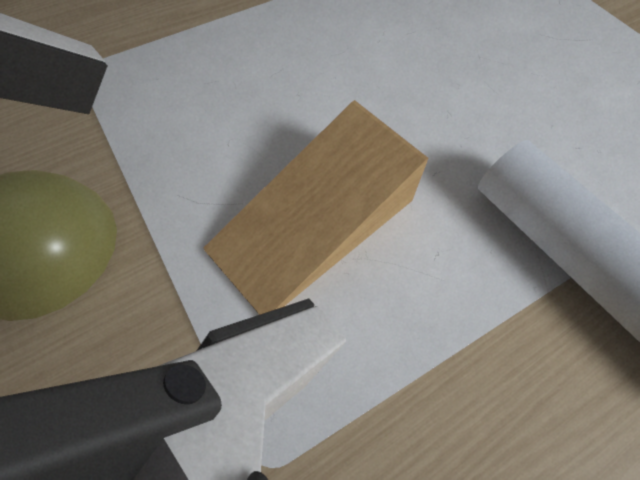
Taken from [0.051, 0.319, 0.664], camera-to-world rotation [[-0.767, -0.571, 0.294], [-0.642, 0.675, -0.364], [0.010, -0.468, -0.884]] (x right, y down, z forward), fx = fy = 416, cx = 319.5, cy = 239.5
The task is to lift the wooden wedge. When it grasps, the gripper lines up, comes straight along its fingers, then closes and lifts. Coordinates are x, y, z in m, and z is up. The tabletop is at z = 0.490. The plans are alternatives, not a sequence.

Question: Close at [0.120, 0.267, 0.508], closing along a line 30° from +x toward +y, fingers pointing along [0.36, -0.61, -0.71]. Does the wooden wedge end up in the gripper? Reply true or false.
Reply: false

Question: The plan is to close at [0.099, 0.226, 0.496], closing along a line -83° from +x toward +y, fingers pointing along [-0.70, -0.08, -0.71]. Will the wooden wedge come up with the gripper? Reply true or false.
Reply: false

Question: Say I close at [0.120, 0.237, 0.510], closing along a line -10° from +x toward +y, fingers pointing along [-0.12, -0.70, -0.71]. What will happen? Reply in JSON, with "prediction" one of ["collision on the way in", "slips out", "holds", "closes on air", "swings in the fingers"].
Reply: {"prediction": "holds"}

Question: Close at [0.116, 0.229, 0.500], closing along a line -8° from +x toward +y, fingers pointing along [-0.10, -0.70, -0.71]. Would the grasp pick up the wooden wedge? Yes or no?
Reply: Yes

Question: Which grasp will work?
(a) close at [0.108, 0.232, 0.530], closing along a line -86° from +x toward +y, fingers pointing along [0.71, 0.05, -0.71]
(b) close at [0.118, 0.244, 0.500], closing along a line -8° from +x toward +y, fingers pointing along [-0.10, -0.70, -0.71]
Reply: (b)

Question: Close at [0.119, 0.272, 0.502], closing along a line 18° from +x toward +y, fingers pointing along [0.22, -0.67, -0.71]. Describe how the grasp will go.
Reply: It slips out of the fingers as they lift.

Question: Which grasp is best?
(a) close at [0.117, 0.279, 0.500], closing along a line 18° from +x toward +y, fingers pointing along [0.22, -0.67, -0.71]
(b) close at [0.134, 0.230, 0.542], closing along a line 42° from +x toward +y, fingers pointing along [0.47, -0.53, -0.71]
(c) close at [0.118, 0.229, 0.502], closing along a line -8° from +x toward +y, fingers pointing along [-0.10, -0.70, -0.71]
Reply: (c)

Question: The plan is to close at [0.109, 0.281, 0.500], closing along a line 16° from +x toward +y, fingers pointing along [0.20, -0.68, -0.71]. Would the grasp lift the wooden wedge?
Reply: No

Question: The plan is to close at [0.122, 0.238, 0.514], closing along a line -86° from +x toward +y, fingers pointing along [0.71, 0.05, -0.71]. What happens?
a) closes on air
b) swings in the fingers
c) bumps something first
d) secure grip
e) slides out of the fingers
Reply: c

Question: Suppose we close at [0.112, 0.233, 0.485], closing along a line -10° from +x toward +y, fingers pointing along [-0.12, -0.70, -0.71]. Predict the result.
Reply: A finger hits the table on the way in.
